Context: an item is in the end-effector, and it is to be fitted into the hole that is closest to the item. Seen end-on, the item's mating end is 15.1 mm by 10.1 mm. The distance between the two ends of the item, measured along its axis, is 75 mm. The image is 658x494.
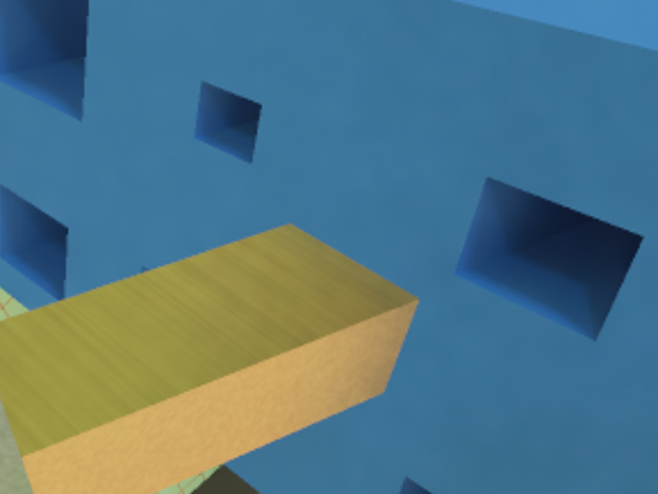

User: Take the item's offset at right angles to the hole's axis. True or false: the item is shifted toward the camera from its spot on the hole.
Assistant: False
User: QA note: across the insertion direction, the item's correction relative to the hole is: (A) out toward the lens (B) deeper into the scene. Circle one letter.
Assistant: A
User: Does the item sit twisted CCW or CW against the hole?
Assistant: It sits twisted 3° CW.
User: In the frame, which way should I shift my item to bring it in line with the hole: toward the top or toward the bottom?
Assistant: bottom
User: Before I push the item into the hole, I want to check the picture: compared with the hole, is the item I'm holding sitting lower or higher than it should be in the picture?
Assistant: higher
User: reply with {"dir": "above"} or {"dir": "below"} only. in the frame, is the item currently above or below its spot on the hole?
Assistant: {"dir": "above"}
